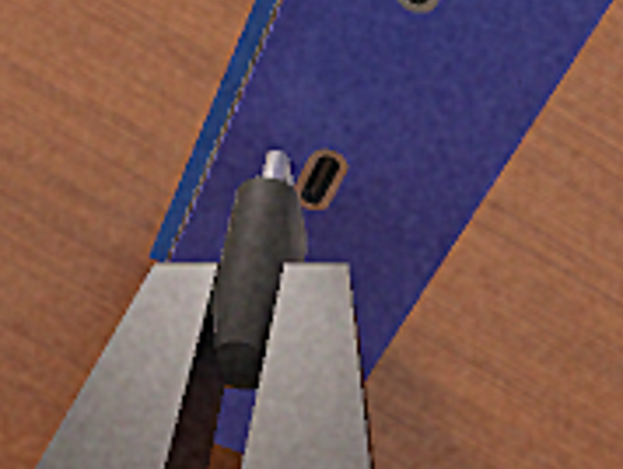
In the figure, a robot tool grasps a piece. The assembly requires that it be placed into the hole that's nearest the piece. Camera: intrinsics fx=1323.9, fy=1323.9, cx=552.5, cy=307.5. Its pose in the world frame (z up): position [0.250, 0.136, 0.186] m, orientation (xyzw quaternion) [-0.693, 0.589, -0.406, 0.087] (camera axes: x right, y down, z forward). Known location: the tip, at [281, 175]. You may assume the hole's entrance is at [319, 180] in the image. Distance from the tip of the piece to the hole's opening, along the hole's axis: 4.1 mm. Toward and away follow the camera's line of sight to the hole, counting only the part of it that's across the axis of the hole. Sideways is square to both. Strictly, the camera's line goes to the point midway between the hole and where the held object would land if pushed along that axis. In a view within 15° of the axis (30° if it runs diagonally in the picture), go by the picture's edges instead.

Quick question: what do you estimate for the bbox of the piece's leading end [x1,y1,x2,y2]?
[267, 149, 295, 200]
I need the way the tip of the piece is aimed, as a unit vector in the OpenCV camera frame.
[0.00, -0.74, 0.68]
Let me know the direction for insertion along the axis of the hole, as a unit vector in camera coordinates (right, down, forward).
[0.08, -0.70, 0.70]
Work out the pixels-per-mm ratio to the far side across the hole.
6.0
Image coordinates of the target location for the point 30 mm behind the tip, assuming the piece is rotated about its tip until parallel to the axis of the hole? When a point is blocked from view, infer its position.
[216, 357]
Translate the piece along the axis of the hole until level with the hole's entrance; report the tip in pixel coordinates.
[289, 153]
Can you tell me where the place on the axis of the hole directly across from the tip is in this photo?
[313, 201]
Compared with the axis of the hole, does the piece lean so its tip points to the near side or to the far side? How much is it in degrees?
0 degrees
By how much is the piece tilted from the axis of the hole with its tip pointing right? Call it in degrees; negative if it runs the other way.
-5
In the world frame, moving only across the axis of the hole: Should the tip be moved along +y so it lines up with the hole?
no
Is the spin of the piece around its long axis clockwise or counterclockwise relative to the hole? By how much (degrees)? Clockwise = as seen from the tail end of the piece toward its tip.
counterclockwise, 27 degrees
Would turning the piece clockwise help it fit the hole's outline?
Yes.
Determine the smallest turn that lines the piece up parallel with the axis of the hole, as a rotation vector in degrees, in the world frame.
[0, 0, -5]
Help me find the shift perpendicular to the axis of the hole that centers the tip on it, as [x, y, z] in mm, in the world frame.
[-0.6, -4.7, -2.0]
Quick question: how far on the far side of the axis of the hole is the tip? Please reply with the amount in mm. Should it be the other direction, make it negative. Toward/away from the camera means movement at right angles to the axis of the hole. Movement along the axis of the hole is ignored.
-2
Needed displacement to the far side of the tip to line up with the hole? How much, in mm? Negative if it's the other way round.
+2
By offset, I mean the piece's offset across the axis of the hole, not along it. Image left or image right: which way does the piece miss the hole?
Image left
